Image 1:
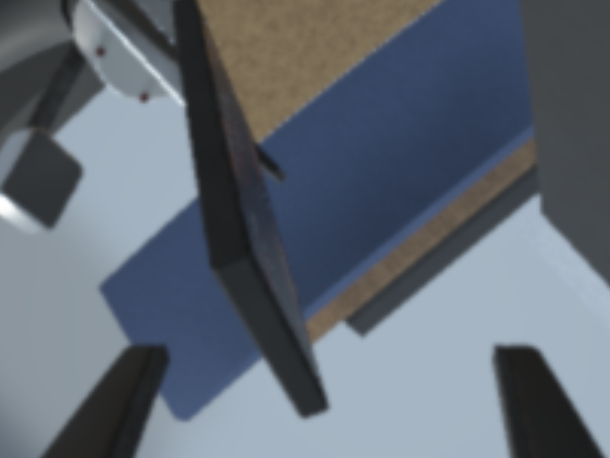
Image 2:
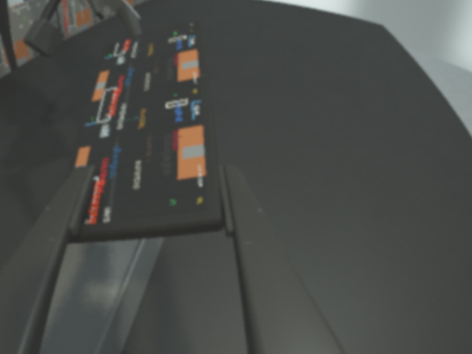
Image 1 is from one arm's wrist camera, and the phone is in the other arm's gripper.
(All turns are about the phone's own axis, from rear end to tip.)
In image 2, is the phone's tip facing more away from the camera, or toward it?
away
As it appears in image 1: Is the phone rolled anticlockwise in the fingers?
no
